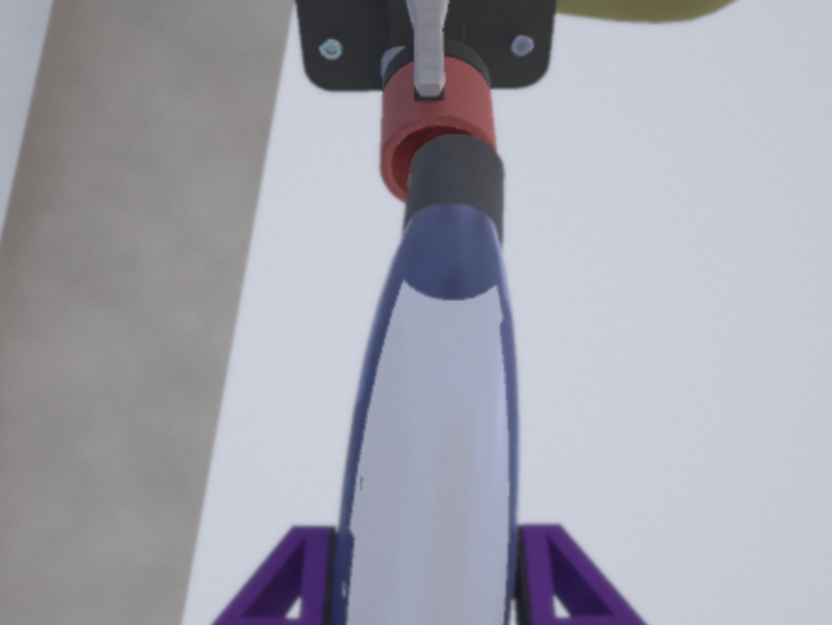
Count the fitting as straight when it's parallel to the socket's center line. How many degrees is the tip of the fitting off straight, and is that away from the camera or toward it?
4°, toward the camera
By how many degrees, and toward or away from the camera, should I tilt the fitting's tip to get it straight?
4 degrees, away from the camera.
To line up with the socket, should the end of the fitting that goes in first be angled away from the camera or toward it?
away
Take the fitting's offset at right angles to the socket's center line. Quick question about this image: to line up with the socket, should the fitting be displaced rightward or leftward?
It should be displaced leftward.
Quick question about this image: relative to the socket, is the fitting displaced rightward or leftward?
It's displaced rightward.
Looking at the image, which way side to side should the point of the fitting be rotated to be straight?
Left
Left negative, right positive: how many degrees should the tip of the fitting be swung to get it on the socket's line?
-5°
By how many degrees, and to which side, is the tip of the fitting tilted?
5° to the right
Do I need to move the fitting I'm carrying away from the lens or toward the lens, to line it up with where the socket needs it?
I need to move it away from the lens.
